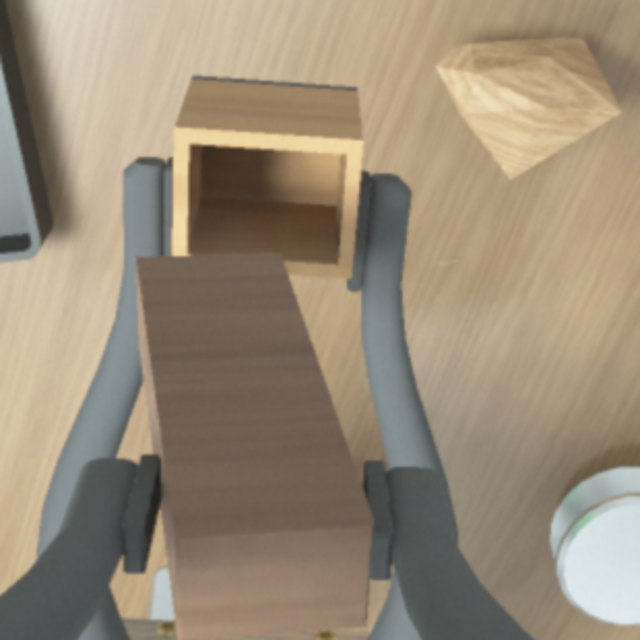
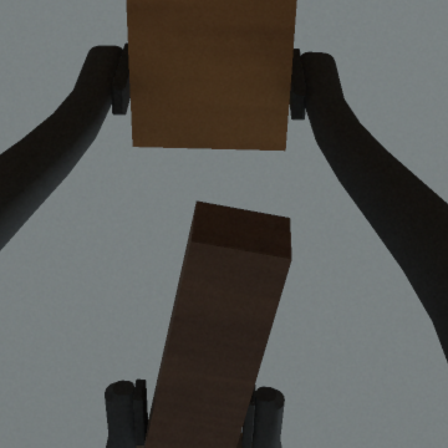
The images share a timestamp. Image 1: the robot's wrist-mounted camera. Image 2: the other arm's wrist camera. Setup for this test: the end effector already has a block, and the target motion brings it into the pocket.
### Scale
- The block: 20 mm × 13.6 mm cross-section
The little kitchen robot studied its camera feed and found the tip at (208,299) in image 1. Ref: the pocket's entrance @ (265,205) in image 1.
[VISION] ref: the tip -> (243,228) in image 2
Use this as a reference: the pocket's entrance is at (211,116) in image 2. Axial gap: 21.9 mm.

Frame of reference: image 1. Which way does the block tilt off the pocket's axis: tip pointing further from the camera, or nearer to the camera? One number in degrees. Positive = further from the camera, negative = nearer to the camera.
-3
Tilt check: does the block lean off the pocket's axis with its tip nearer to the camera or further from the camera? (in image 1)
Nearer
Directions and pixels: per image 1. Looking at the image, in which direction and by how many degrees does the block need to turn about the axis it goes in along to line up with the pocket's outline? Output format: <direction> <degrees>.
clockwise 2
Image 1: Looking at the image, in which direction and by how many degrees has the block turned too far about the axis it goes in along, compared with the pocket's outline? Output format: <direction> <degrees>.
counterclockwise 2
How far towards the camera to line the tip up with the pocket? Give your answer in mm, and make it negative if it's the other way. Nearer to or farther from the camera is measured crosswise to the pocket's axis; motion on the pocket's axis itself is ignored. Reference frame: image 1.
7.7
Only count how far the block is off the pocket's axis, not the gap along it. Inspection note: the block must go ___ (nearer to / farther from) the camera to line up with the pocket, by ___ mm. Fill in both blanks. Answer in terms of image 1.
Nearer to, 7.7 mm
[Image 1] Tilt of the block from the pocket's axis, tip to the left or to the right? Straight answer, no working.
Left
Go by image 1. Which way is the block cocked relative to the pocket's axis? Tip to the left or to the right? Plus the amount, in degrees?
10° left
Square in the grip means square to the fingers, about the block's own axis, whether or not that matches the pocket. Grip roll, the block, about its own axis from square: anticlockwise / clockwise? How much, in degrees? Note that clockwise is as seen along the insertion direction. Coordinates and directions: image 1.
0°
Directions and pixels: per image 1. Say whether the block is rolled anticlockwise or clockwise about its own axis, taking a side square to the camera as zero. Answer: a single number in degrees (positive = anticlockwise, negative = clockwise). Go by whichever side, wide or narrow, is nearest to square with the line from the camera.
-11
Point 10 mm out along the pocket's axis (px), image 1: (263,226)
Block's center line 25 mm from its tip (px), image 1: (228,385)
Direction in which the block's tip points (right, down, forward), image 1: [-0.17, -0.58, 0.79]
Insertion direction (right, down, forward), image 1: [0.00, -0.52, 0.85]
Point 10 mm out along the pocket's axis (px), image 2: (210,158)
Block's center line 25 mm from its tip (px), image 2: (219,320)
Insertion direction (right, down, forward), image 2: [0.05, -0.85, -0.53]
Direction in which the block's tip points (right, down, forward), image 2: [0.22, -0.87, -0.45]
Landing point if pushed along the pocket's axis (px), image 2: (247,138)
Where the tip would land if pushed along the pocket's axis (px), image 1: (218,247)
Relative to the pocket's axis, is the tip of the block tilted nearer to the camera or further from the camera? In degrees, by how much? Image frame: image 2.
4° further
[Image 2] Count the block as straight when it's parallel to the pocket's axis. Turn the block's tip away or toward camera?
toward
